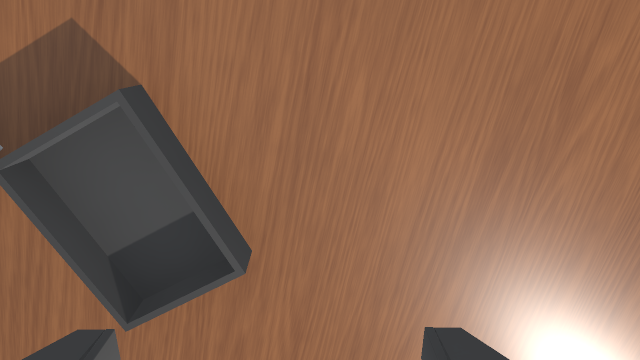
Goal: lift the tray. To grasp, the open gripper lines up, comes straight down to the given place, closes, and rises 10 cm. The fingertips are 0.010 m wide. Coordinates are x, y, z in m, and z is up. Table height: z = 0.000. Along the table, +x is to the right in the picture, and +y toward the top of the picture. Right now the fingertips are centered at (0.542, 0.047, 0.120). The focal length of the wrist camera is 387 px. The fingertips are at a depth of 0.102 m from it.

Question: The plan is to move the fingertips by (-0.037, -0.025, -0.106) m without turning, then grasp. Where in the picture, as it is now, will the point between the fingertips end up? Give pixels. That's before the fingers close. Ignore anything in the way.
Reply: (224, 240)

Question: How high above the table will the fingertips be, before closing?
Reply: 0.015 m

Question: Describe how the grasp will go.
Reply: It's held firmly, and lifts cleanly.
